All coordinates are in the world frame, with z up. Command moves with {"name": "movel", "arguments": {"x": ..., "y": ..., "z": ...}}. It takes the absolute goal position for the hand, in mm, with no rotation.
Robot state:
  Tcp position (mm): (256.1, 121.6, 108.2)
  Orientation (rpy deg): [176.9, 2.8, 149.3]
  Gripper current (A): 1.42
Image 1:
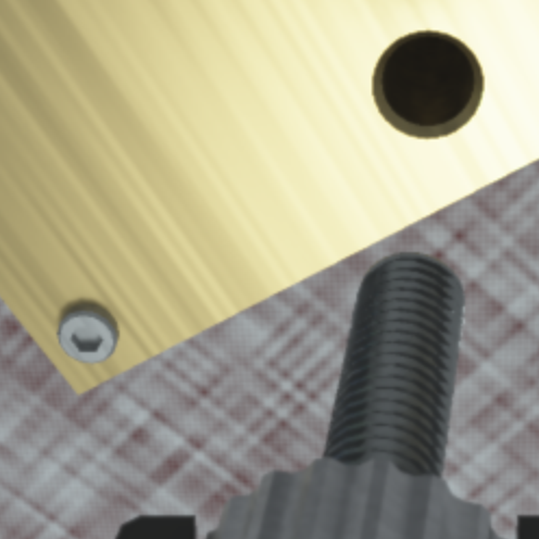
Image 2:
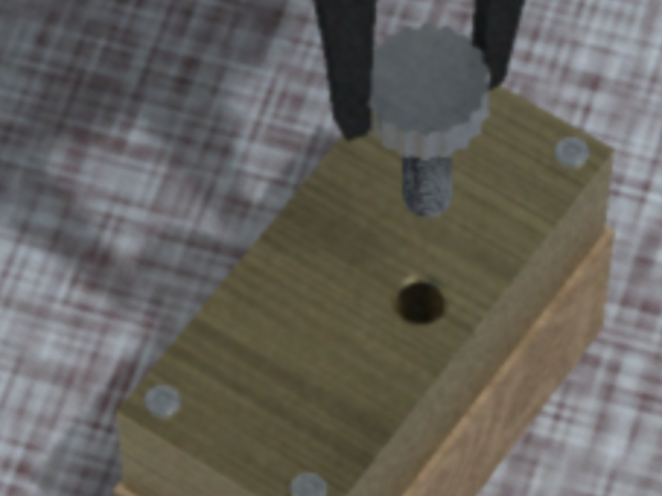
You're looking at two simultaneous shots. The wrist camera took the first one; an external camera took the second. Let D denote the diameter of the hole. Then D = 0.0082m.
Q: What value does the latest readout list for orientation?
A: [176.9, 2.8, 149.3]
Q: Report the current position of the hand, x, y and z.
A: (256.1, 121.6, 108.2)
